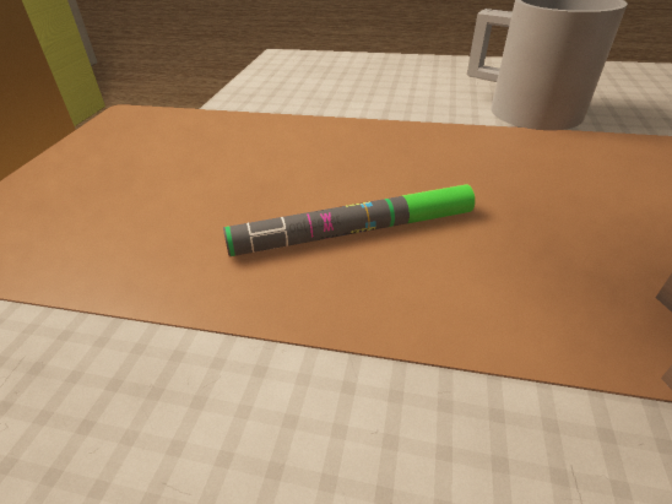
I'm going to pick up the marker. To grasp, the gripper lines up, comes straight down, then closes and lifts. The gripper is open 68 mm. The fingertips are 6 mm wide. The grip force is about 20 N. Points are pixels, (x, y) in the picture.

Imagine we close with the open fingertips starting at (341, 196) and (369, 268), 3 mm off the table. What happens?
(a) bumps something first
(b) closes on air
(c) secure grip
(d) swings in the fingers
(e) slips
c
